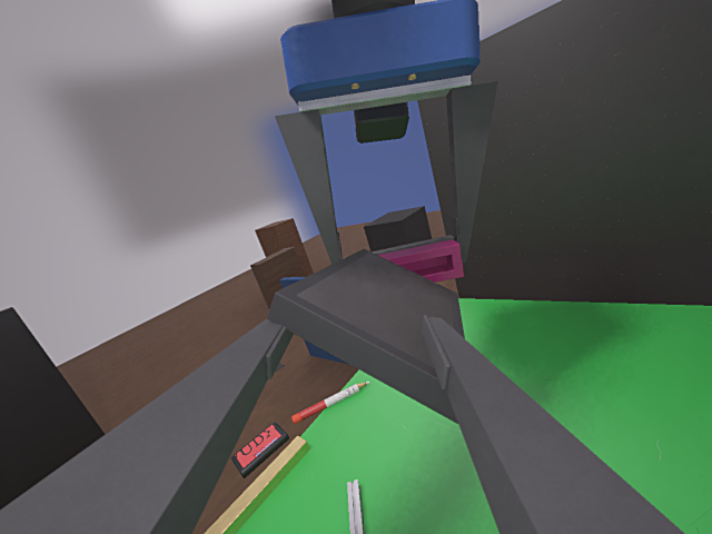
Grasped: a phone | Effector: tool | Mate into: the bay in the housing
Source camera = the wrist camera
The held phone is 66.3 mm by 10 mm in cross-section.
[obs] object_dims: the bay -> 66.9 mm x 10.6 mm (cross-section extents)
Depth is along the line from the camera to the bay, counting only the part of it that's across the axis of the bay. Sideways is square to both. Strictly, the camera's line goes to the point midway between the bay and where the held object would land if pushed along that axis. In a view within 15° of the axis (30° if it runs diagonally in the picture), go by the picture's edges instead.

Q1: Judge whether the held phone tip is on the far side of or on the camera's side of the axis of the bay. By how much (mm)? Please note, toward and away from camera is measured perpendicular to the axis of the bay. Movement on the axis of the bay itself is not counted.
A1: Far side, 1 mm

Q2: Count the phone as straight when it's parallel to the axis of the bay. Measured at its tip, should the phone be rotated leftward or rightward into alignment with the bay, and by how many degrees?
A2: Leftward, 11°

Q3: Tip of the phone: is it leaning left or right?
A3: Right.

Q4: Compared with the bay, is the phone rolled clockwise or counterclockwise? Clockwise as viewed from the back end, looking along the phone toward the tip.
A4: Clockwise

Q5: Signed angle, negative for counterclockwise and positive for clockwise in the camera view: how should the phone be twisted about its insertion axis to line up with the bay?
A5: -35°

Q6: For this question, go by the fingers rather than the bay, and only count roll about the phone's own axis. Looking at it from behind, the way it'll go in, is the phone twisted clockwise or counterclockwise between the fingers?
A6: clockwise

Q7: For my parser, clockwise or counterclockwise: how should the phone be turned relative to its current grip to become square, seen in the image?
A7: counterclockwise

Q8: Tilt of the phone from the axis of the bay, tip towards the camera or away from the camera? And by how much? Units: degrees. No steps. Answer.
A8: Away, 9°

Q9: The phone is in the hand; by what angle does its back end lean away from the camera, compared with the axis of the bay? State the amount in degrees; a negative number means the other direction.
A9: -9
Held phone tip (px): (406, 276)
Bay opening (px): (403, 272)
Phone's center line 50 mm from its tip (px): (394, 298)
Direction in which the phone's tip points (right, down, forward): [0.27, -0.19, 0.94]
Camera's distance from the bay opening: 21.0 cm
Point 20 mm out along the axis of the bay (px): (407, 281)

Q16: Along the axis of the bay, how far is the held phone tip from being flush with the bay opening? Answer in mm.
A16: Can't tell exactly from this far: roughly 2 to 24 mm. A closer look would settle it.
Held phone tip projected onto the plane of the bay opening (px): (404, 273)
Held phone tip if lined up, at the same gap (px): (405, 276)
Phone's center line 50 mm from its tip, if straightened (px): (419, 305)
